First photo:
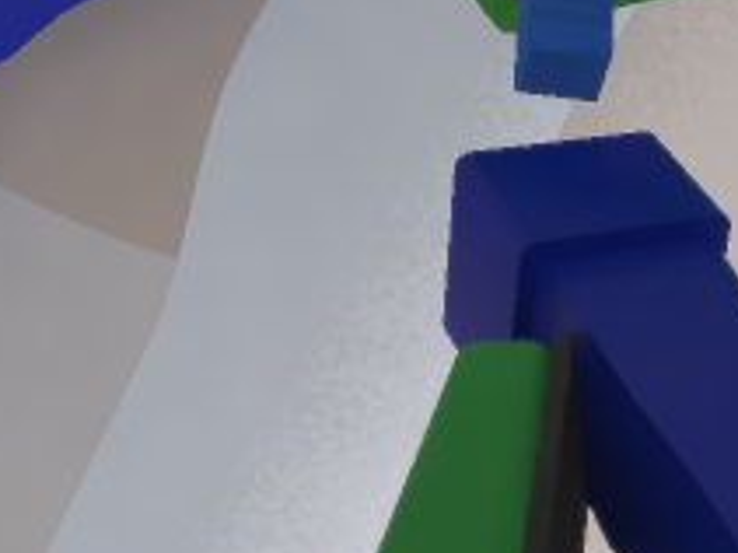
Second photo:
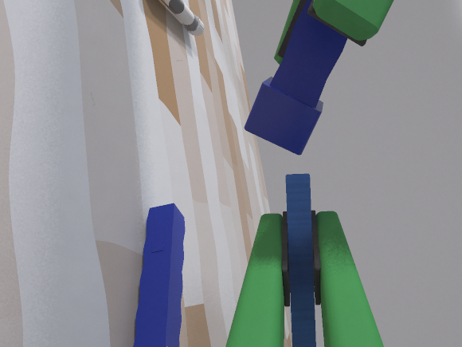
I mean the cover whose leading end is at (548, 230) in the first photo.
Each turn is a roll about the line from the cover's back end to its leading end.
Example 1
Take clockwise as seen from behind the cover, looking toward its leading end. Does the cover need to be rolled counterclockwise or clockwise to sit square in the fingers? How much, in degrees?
counterclockwise, 12°
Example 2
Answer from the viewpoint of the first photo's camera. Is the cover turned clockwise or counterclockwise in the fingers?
clockwise
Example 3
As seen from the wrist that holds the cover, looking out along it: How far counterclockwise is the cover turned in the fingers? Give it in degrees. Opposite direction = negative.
-12
